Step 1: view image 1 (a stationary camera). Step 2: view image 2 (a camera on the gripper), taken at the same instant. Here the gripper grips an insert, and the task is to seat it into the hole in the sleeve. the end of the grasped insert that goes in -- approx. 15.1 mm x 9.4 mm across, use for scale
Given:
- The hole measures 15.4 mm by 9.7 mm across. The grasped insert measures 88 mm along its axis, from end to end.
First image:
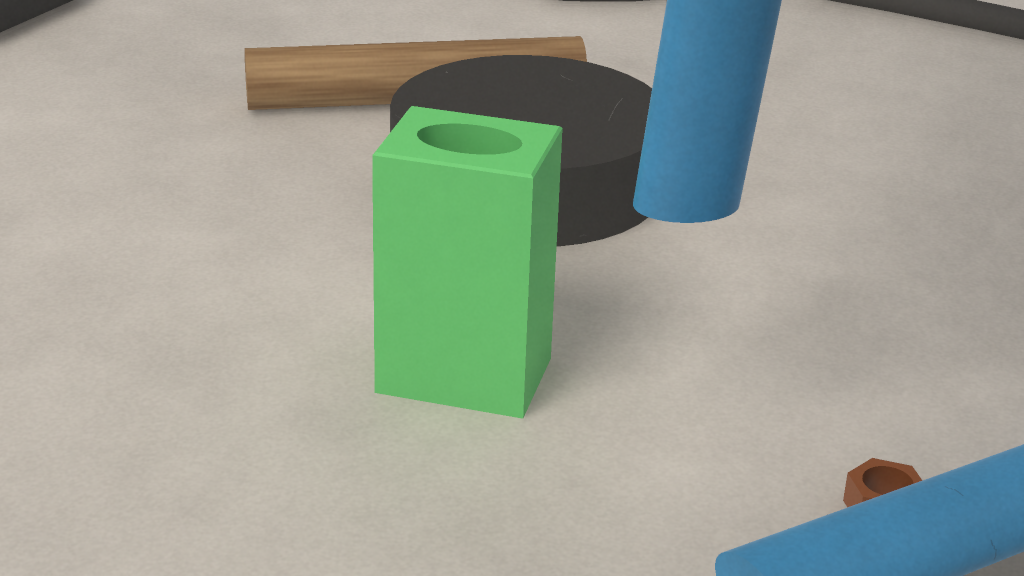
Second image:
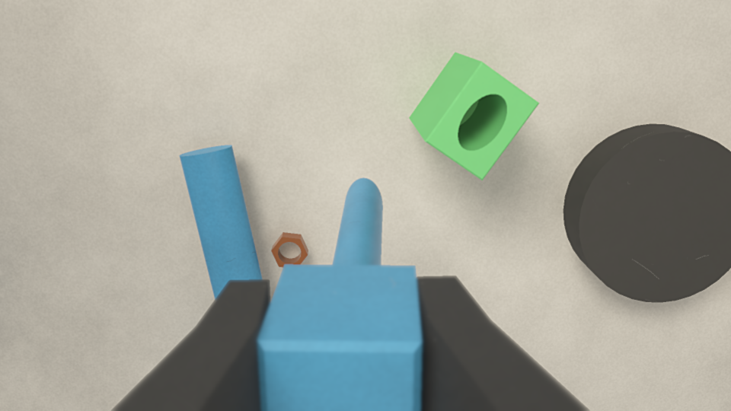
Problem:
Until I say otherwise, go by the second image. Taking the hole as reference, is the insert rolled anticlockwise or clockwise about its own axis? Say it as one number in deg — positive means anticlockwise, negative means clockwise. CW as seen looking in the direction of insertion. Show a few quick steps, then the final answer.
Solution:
Across its tip, its midline runs from [345, 207] to [382, 207]
Matched to the hole, that would run from [348, 196] to [379, 217]
So it's rolled about 35° anticlockwise
So: +35

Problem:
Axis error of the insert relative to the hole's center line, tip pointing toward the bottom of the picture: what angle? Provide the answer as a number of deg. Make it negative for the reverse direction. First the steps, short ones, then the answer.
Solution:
Tip at [363, 207]
50 mm back along its center line: [353, 293]
If it were straight, that would be at [374, 280]
The difference has a component of 13.7 px toward the bottom of the picture
At about 5.18 px/mm, that's 13.7 / 5.18 = 2.6 mm
Its back end leans asin(2.6 / 50) = 3° that way, so its tip points toward the top of the picture
So: -3

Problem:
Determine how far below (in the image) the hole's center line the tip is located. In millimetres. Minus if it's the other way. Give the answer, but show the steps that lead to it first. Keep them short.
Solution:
Tip at [363, 207], hole at [482, 122]
Gap along the axis ≈ 0.7 mm
Pushed straight in, it lands at [363, 206]
Its miss has a component of 82.9 px toward the bottom of the picture
Scale that way ≈ 4.0 px/mm
Offset = 82.9 / 4.0 = 20.7 mm
So: +20.7

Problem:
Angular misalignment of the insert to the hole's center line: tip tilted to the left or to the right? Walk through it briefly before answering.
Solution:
Tip at [363, 207]
50 mm back along its center line: [353, 293]
If it were straight, that would be at [374, 280]
The difference has a component of 20.7 px to the left
At about 5.53 px/mm, that's 20.7 / 5.53 = 3.7 mm
Its back end leans asin(3.7 / 50) = 4° that way, so its tip points to the right
So: right
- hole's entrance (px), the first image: [469, 138]
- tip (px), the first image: [686, 204]
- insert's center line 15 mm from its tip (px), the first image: [705, 103]
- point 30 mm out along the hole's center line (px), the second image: [511, 144]
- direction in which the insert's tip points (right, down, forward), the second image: [0.03, -0.31, 0.95]
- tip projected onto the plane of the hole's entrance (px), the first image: [686, 208]

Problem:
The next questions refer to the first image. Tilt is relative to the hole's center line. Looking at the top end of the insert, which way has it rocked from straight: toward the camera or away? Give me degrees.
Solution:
Toward the camera, 3°

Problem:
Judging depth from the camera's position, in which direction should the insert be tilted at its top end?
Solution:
Away from the camera's position
